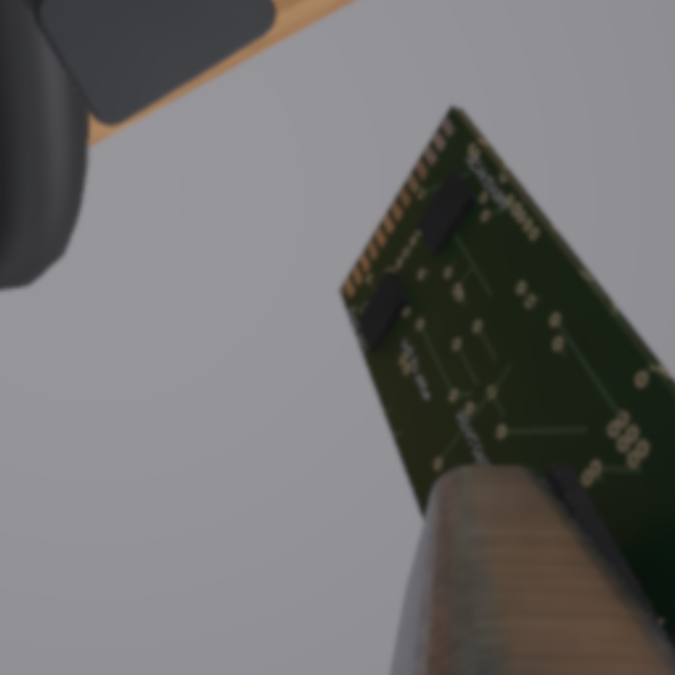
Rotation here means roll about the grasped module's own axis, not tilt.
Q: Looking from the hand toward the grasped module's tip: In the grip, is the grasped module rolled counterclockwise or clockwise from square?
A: Clockwise
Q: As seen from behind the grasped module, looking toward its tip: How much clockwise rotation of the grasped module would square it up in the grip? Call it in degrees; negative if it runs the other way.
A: -19
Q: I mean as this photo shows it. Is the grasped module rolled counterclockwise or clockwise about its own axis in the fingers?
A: Clockwise
